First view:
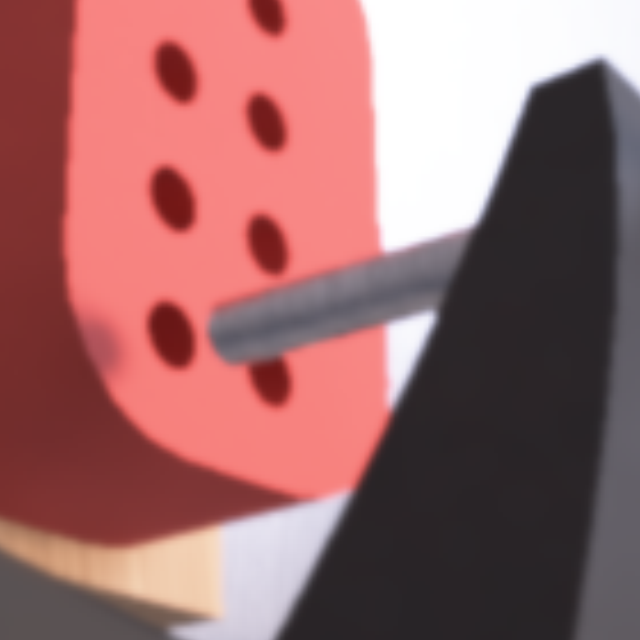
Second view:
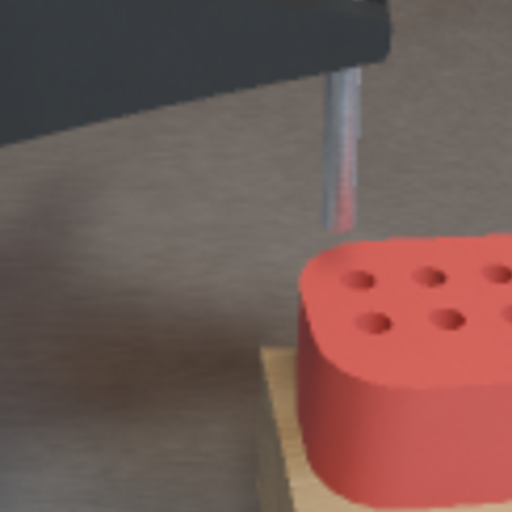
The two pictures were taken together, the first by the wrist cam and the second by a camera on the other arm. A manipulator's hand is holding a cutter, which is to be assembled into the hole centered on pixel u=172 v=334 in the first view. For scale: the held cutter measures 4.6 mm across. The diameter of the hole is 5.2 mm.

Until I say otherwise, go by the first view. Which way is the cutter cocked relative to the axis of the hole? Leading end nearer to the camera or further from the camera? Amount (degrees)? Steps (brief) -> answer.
If it were straight, the cutter would be seen about 52° from end-on
It's seen about 53° from end-on
Its back end leans 53 - 52 = 1° further from the camera, so its leading end points nearer to the camera
Answer: nearer, 1°
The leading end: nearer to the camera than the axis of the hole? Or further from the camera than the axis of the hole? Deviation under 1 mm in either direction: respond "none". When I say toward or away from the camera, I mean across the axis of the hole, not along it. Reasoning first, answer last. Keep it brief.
The first view: leading end at [223, 336], hole at [172, 334]
The second view: leading end at [337, 226], hole at [358, 280]
Let g be the gap along the axis, d the offset away from the first view's camera, and s the offset downward in the first view
s ≈ 1.2 mm
In the first view it looks 3.2 mm out along the axis: 0.77 g + 0.64 d = 3.2
In the second view it looks 7.4 mm out along the axis: 0.84 g - 0.4 d - 0.36 s = 7.4
Solving: g = 7.4 mm, d = -4.0 mm
Answer: nearer
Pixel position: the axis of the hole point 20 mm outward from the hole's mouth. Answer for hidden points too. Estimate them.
[400, 257]
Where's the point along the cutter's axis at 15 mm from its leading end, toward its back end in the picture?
[409, 281]
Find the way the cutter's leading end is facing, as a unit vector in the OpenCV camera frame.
[-0.87, 0.31, 0.40]
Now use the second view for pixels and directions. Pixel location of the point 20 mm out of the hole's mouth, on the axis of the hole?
[366, 154]
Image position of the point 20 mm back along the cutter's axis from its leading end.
[342, 98]
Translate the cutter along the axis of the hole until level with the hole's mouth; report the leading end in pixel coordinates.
[335, 270]
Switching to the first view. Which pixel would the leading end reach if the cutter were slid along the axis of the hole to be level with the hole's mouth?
[143, 362]
